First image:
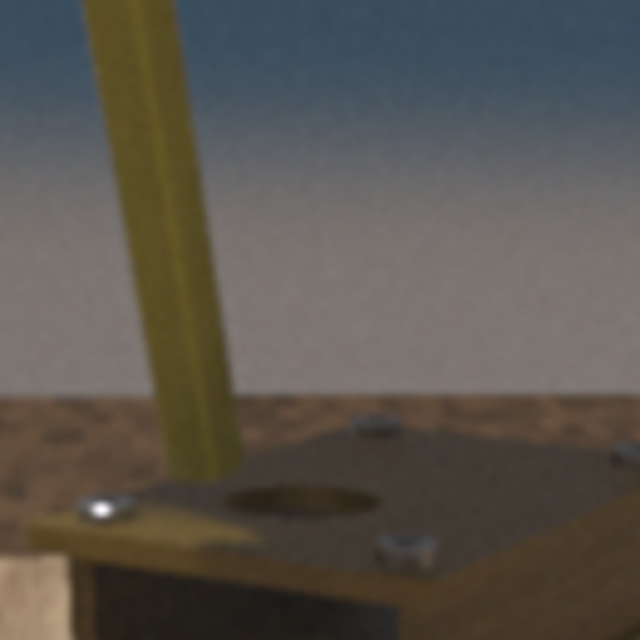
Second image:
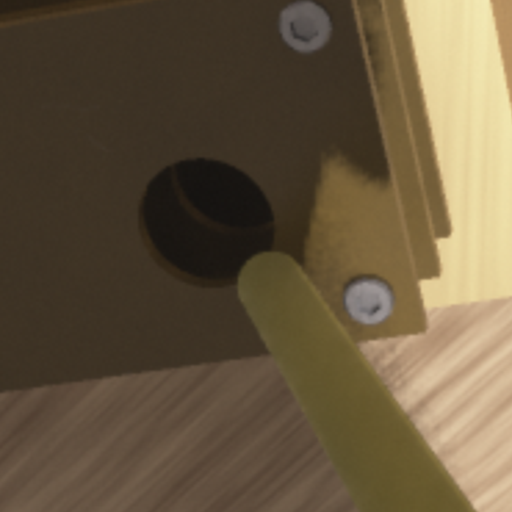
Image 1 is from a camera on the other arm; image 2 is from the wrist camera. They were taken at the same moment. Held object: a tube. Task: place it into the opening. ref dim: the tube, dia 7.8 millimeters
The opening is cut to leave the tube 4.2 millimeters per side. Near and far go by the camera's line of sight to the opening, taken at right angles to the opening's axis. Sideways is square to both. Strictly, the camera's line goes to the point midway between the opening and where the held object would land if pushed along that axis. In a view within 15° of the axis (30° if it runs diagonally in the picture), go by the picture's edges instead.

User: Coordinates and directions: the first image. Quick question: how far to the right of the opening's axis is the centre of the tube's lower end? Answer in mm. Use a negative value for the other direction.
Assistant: -9.5
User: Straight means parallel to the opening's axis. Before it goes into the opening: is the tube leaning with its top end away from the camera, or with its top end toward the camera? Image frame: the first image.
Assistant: toward
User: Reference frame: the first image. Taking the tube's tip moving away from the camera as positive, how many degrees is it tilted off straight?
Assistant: 20°
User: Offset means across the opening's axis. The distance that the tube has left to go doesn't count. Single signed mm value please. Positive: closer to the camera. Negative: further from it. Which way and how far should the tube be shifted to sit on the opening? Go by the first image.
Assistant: -2.3
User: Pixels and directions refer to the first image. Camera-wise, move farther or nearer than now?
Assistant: Farther
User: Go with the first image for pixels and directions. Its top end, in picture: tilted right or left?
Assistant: left
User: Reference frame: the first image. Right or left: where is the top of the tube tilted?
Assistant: left
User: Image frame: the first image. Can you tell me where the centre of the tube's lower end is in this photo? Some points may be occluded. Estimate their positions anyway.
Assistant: [205, 462]
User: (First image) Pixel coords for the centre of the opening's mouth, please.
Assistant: [302, 501]
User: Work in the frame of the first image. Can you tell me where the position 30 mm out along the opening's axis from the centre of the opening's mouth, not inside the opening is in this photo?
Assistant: [300, 187]
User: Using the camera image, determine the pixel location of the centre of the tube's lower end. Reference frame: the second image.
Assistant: [271, 284]
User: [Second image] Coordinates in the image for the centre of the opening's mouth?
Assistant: [206, 224]
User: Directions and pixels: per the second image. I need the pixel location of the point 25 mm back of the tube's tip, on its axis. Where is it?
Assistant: [308, 343]
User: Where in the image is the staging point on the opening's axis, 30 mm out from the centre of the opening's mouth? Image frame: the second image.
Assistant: [142, 333]
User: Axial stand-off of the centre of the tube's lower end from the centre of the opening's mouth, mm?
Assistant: 4.4 mm
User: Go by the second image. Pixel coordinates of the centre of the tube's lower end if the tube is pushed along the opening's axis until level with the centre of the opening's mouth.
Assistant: [278, 269]
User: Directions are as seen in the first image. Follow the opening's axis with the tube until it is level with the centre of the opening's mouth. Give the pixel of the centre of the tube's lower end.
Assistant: [206, 506]
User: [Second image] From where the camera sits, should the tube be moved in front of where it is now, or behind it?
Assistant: in front
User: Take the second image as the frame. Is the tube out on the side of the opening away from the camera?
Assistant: Yes
